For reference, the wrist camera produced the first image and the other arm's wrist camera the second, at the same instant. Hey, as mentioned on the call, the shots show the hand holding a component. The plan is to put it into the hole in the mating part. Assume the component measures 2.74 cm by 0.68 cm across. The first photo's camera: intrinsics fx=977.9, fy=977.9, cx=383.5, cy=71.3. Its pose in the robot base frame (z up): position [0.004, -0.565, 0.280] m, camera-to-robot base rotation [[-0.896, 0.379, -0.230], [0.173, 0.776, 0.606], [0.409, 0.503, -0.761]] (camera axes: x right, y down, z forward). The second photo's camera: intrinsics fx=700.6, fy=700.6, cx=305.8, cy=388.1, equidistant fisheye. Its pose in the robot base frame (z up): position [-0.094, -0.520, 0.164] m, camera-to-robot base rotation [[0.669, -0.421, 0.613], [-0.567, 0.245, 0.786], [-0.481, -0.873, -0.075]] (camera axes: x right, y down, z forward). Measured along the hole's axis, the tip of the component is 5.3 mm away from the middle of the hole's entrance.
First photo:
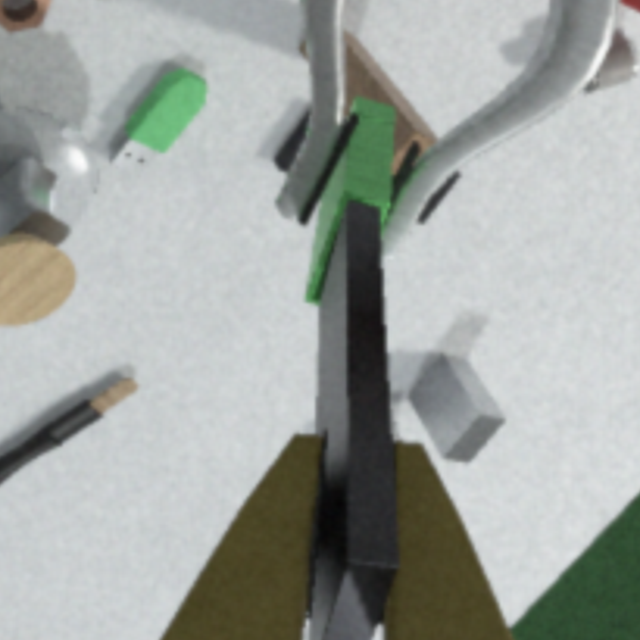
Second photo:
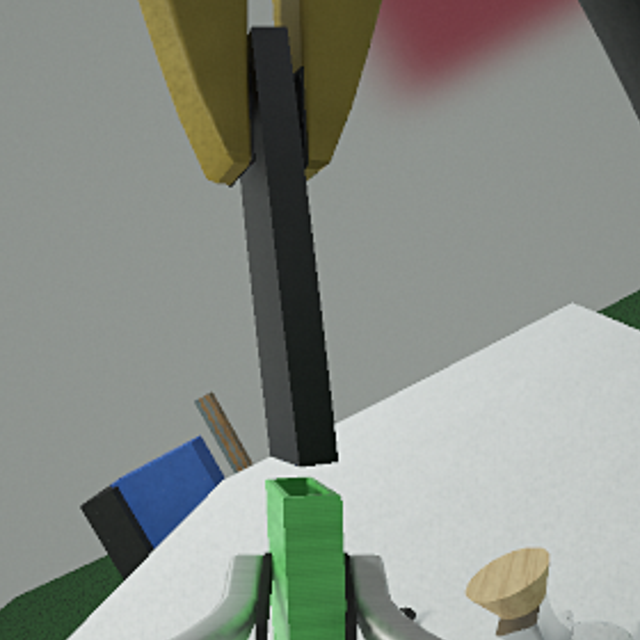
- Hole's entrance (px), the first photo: [345, 254]
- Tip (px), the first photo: [348, 257]
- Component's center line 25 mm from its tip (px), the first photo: [349, 343]
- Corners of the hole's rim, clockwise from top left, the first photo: [348, 198], [381, 207], [343, 308], [312, 299]
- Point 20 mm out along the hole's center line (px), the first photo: [338, 317]
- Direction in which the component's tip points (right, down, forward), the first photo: [-0.04, -0.46, 0.89]
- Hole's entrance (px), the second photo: [299, 485]
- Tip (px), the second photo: [301, 459]
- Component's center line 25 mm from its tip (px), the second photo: [285, 324]
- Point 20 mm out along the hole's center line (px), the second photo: [295, 380]
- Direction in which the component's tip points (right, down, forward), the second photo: [0.11, 0.99, -0.01]
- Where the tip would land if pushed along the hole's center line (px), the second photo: [302, 487]
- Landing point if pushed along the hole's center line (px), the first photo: [350, 241]

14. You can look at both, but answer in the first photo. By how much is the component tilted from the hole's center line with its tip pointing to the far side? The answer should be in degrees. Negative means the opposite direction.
-1

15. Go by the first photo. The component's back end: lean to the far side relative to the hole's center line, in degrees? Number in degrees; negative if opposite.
1

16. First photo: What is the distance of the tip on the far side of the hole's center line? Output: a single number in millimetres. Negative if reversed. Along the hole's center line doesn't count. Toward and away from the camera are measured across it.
-3.5

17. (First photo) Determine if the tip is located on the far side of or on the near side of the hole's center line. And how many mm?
3.5 mm to the near side

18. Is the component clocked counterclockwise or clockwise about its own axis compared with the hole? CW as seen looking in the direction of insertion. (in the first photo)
Counterclockwise

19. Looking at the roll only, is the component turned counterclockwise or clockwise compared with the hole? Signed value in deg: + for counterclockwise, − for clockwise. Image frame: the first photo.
4

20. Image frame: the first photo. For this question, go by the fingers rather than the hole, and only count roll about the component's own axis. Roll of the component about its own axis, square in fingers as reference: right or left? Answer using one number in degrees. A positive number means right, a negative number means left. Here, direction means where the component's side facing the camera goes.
9
